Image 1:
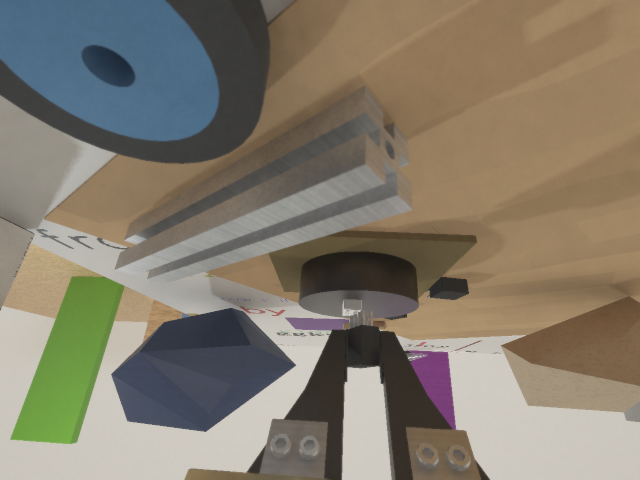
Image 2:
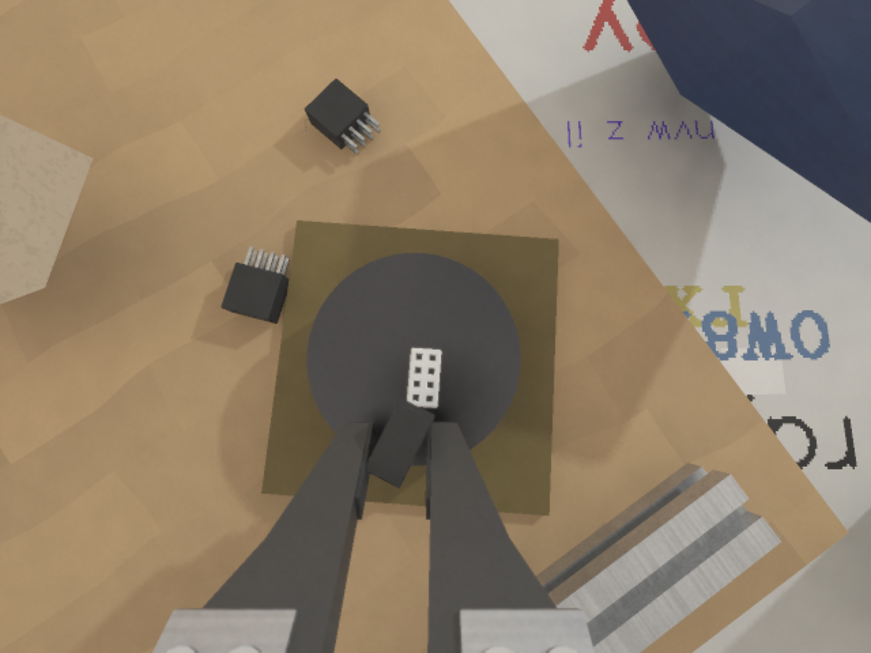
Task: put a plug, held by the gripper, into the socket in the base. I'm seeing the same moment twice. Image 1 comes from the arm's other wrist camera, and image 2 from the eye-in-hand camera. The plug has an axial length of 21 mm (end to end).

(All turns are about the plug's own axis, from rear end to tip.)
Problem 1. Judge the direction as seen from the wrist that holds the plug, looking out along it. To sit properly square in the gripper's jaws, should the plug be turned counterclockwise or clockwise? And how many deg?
27° counterclockwise
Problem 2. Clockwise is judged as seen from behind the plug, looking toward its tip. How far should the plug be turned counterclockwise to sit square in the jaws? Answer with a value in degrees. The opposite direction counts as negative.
27
